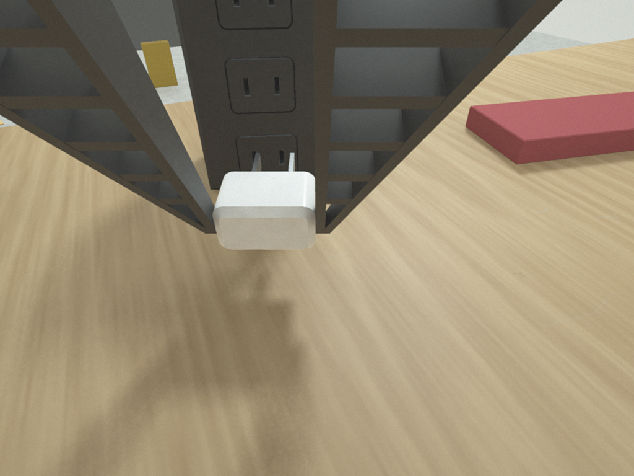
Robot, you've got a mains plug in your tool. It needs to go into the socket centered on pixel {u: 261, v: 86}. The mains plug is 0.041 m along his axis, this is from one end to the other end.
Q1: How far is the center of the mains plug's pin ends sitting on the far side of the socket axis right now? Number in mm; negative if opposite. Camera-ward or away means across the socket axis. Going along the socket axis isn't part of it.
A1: +16.2
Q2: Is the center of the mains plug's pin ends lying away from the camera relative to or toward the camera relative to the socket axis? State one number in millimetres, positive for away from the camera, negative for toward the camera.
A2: +16.2
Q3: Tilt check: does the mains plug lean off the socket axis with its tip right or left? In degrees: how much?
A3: 4° right
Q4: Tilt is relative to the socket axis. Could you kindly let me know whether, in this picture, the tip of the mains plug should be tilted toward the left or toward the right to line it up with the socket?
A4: The tip should be tilted toward the left.
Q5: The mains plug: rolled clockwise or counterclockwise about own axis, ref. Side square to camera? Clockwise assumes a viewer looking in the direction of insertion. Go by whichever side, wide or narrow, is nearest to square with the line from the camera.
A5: Counterclockwise
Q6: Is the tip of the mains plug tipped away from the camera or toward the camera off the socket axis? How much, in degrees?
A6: 5° toward
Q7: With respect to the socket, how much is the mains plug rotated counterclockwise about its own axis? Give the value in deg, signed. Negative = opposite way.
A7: 0
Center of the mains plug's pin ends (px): x=275, y=160
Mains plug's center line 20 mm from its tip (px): x=271, y=191
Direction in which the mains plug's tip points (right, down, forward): [0.00, -0.68, 0.73]
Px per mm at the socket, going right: 2.4
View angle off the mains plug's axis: 32°
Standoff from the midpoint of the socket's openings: 33.6 mm
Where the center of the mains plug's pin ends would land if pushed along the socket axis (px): x=275, y=125
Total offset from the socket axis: 17.4 mm
